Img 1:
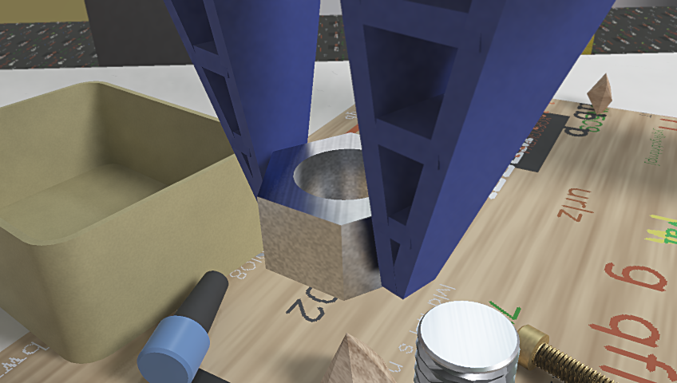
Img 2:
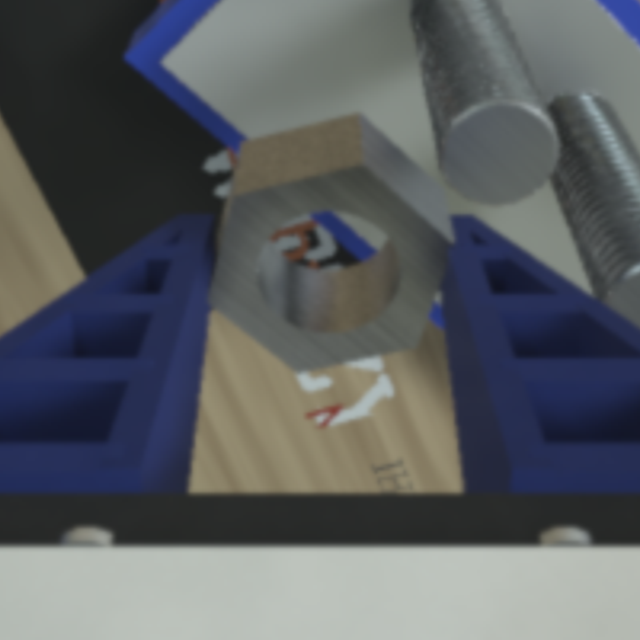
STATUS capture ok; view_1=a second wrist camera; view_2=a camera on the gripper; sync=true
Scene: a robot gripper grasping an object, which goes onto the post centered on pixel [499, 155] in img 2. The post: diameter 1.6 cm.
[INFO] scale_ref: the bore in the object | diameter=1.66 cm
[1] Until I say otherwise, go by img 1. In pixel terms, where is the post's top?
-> [468, 331]
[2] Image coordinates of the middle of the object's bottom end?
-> [348, 243]
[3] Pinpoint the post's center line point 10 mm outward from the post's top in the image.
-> [474, 280]
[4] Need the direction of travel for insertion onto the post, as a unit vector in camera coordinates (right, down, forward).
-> [0.02, 0.87, 0.50]
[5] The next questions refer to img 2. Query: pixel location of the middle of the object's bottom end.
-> [328, 214]
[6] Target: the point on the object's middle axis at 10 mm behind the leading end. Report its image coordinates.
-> [328, 257]
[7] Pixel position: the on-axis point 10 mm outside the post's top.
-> [510, 191]
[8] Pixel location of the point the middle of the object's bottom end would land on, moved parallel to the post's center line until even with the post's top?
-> [328, 187]
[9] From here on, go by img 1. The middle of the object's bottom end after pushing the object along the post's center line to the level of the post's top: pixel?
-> [349, 278]
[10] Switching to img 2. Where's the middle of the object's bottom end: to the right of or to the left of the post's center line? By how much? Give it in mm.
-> Left, 22.6 mm
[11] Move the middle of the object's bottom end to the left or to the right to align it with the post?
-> Right
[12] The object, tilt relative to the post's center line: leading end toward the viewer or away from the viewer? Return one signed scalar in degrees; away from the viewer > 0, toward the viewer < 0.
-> -1
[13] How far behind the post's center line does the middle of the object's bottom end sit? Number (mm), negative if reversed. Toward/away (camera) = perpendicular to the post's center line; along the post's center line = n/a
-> 0.8
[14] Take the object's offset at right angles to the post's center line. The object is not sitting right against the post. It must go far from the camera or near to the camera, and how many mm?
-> Near to the camera, by 0.8 mm.
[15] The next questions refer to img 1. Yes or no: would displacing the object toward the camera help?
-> Yes
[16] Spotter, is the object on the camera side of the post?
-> No
